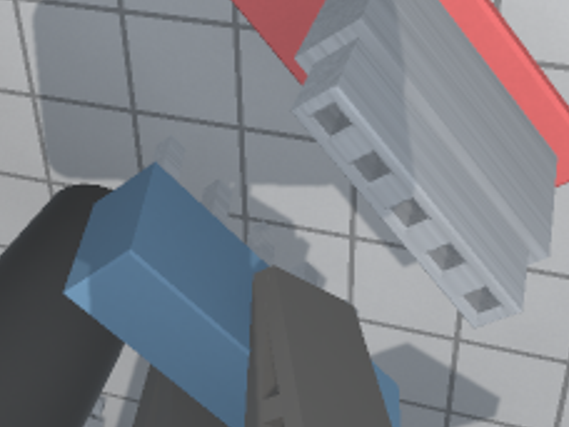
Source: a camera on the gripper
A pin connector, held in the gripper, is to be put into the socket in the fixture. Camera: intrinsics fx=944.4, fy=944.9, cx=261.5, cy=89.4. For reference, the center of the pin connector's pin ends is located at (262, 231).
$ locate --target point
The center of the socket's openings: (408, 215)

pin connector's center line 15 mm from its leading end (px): (251, 323)
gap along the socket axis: 9.3 mm
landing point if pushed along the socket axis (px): (283, 185)
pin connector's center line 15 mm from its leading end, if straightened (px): (221, 320)
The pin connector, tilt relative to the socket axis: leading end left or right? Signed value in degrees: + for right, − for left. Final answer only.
-13
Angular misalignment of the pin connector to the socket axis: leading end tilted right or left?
left
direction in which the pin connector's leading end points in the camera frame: [0.07, -0.53, 0.84]
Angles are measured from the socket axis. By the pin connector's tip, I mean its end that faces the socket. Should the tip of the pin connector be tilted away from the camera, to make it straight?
No
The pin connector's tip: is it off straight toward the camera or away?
Away, by 4°.
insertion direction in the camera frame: [0.30, -0.52, 0.80]
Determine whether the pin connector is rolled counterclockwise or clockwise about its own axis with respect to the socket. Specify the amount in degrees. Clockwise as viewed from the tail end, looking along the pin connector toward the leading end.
0°
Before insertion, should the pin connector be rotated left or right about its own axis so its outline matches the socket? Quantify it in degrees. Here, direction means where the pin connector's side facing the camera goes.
0°
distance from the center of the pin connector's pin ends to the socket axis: 16.4 mm
